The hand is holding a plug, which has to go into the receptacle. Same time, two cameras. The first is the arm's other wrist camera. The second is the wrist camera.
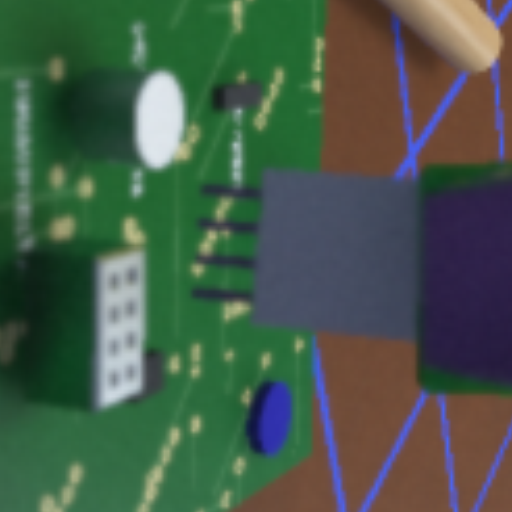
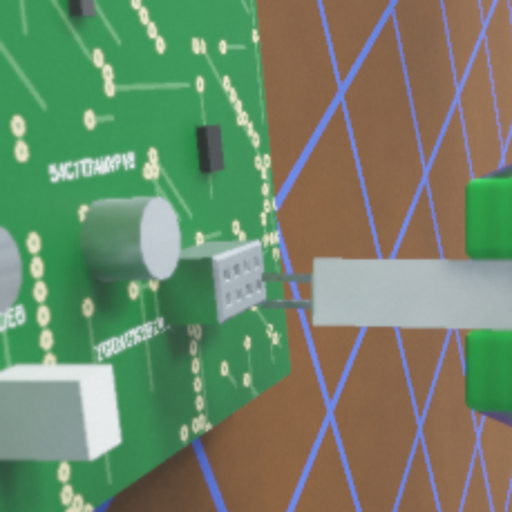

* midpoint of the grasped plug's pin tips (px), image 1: (207, 241)
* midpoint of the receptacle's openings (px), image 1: (123, 327)
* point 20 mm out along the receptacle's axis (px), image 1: (363, 361)
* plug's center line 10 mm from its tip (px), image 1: (328, 252)
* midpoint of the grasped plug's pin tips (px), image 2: (279, 290)
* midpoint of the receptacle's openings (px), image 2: (243, 280)
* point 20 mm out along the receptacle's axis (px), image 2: (427, 275)
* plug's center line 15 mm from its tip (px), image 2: (427, 293)
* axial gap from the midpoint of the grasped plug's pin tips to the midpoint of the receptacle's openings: 7.0 mm
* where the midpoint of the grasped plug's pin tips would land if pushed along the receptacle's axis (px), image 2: (212, 292)
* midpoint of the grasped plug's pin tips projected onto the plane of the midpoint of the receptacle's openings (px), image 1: (124, 232)
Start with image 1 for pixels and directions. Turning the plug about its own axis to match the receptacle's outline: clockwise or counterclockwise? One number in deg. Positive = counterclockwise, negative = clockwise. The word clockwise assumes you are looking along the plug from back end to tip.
11
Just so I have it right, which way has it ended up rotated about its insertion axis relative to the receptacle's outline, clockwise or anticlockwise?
Clockwise
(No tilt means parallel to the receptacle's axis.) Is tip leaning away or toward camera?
away
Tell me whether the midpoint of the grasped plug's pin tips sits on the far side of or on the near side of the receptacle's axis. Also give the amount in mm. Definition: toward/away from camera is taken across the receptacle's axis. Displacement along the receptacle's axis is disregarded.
1.6 mm to the near side
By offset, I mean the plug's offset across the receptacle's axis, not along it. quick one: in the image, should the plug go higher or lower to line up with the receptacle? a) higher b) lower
b
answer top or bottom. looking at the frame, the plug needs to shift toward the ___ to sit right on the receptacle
bottom
